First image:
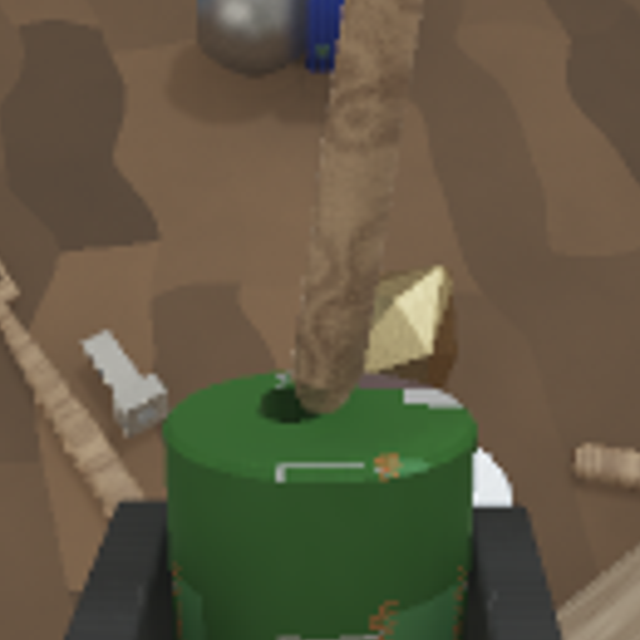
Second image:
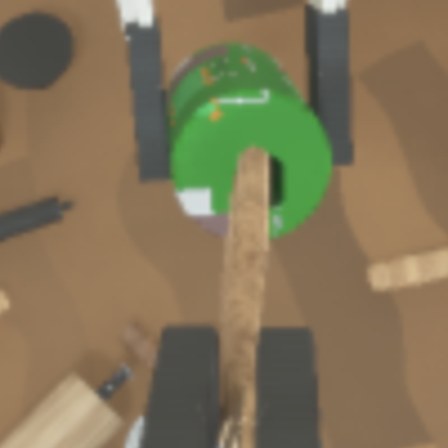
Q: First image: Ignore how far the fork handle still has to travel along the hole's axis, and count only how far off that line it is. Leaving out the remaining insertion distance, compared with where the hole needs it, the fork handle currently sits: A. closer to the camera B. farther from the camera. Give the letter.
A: A
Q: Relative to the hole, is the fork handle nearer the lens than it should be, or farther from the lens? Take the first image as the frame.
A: Nearer
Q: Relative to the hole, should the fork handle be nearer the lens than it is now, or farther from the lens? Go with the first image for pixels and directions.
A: Farther
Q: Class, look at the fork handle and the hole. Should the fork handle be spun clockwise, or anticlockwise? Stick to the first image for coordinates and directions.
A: anticlockwise
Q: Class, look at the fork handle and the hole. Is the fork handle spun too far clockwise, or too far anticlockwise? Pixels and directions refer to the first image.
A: clockwise
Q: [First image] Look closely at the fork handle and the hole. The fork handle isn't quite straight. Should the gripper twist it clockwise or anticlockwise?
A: anticlockwise
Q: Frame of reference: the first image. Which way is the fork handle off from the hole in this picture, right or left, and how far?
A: Right, 4 mm
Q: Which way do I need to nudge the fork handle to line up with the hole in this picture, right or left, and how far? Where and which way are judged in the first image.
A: Left, 4 mm
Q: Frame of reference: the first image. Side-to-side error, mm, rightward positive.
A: 4 mm
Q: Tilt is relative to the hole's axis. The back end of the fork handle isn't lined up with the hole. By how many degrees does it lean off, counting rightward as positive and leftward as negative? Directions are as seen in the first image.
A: +7.5°
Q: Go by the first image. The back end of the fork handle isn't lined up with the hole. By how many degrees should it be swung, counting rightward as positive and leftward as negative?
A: -7.5°
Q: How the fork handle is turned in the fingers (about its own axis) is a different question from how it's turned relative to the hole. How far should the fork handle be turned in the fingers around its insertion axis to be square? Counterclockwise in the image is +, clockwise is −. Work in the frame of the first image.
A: 15.2°
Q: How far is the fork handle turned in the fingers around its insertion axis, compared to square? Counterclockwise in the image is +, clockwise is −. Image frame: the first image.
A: -15.2°
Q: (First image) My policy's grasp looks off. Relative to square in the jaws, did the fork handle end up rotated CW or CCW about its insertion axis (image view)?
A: CW
